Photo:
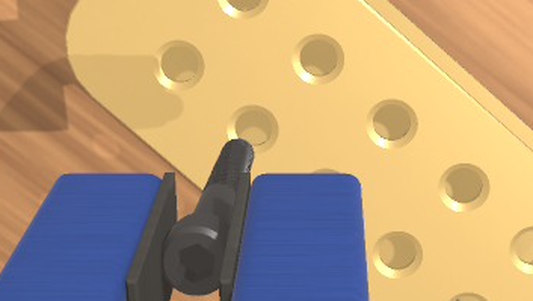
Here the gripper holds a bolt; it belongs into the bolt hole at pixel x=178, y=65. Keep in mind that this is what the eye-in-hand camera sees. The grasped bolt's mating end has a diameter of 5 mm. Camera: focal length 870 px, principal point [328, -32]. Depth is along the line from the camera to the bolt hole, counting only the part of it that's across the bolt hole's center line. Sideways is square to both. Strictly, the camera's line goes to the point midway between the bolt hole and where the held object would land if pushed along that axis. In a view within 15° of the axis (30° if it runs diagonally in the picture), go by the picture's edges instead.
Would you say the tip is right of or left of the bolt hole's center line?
Right

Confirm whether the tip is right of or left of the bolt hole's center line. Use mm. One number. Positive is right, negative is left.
14.8

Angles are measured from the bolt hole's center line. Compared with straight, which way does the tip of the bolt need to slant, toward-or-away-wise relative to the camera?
Toward the camera

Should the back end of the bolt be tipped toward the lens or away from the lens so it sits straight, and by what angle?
Away from the lens, 3°

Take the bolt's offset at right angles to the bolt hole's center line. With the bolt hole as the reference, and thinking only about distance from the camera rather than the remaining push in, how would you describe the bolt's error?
Further from the camera than the target

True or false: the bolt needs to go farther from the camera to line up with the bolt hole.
False
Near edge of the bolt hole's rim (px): [187, 49]
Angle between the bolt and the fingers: 9°
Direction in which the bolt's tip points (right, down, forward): [0.02, -0.10, 0.99]
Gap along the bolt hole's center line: 19.7 mm
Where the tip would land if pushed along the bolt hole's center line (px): [253, 111]
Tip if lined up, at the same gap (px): [151, 101]
